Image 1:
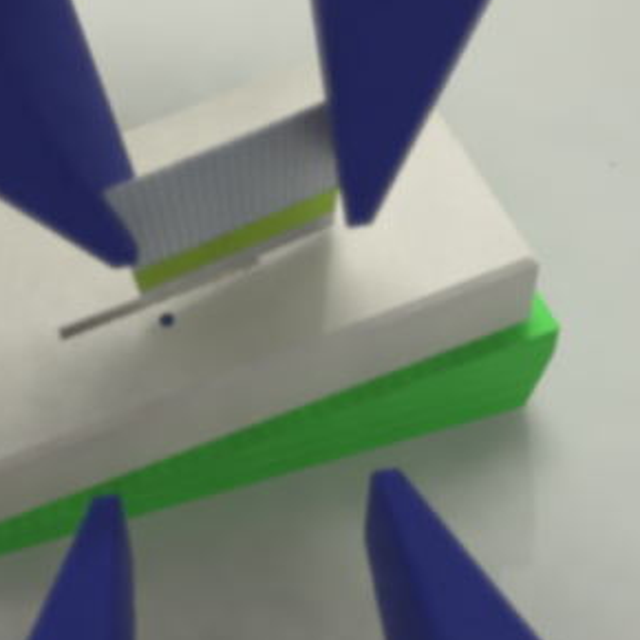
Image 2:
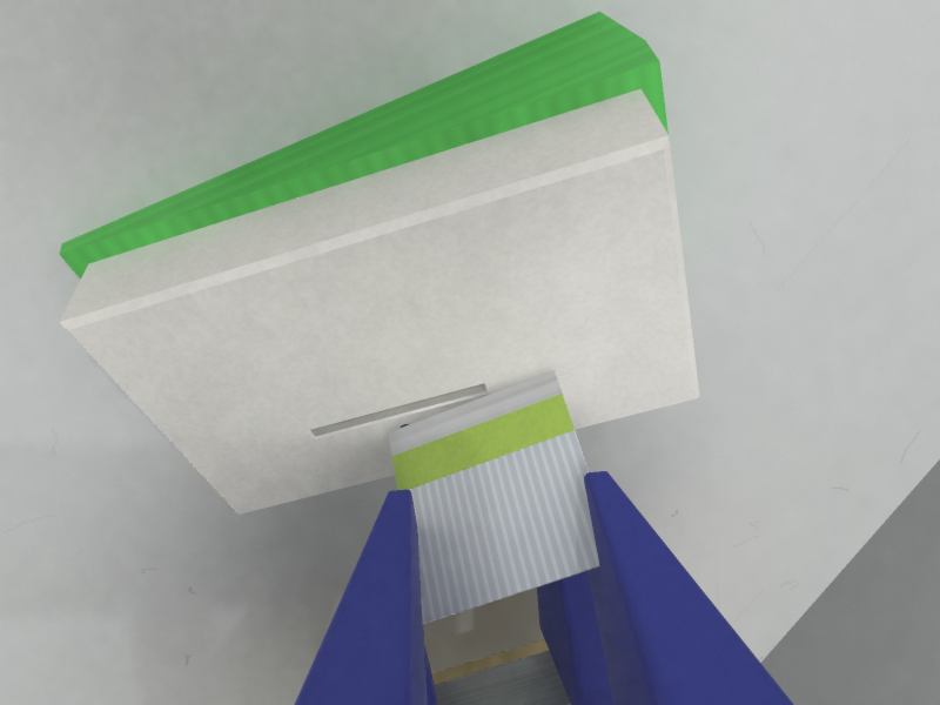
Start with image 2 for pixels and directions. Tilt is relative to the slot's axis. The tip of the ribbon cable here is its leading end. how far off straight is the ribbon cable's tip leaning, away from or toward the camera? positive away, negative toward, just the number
-11°
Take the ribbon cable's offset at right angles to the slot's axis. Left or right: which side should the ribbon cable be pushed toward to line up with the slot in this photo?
left
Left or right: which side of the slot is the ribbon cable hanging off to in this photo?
right
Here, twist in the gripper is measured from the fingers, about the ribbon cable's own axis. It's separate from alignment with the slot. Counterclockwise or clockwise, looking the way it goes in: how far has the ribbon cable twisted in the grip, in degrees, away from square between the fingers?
counterclockwise, 18 degrees
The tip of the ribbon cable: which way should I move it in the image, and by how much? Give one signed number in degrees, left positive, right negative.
-8°
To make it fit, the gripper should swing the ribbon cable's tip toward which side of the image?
Right
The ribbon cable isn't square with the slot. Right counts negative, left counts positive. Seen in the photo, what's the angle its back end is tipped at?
-8°
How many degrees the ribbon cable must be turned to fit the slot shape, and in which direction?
5° clockwise
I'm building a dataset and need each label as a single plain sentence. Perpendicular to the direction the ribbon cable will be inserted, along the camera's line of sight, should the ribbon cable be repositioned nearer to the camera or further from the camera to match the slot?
It should be repositioned further from the camera.
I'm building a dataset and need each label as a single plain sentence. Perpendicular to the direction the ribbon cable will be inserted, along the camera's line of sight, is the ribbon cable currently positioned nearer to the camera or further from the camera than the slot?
It is positioned nearer to the camera.
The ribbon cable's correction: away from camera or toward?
Away from the camera.
